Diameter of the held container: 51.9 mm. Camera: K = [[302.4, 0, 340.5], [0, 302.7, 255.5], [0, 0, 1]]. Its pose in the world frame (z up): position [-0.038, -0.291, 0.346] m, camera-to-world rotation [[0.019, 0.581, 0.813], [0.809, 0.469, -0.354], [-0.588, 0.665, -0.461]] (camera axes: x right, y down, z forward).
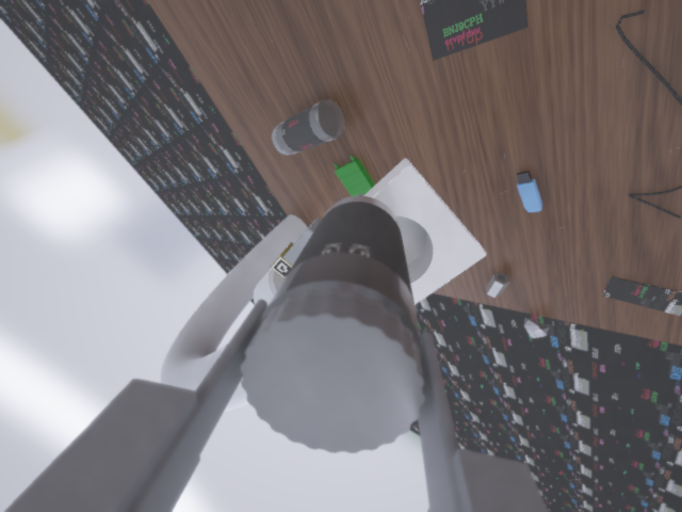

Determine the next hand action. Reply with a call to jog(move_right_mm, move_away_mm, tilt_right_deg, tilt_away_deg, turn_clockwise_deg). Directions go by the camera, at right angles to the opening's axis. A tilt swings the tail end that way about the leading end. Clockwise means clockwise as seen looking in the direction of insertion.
jog(22.6, 16.2, 0, 0, 0)
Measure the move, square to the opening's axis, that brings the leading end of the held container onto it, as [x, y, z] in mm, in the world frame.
[12.6, 24.3, -4.8]
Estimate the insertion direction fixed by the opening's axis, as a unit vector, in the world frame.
[0.51, -0.41, -0.75]
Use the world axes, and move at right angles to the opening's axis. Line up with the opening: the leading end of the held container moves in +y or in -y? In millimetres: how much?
+y, 24 mm
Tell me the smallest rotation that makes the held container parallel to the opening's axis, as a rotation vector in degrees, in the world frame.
[0, 0, 0]
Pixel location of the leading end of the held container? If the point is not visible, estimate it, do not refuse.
(359, 235)
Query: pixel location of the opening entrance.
(393, 253)
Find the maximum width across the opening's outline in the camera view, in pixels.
78 px
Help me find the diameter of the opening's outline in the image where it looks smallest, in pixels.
71 px
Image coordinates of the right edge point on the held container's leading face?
(397, 236)
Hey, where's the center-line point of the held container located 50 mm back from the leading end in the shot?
(352, 269)
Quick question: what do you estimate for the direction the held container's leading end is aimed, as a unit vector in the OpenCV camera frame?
[0.12, -0.40, 0.91]
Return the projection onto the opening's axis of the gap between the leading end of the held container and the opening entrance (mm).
11 mm
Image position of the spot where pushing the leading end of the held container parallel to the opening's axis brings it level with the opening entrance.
(360, 230)
